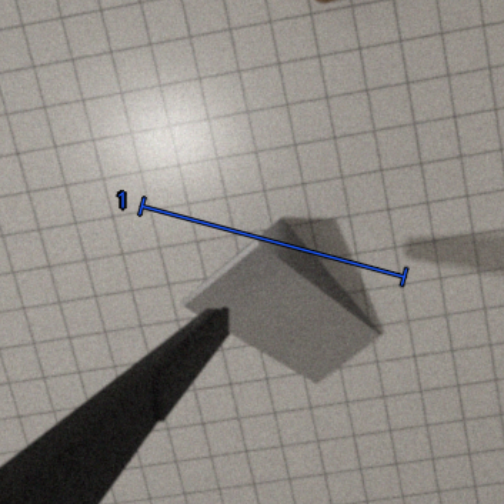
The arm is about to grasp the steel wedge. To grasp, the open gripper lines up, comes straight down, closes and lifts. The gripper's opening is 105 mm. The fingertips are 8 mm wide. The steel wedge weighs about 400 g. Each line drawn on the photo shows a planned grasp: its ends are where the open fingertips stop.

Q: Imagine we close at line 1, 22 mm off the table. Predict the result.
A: It slips out as the fingers close.
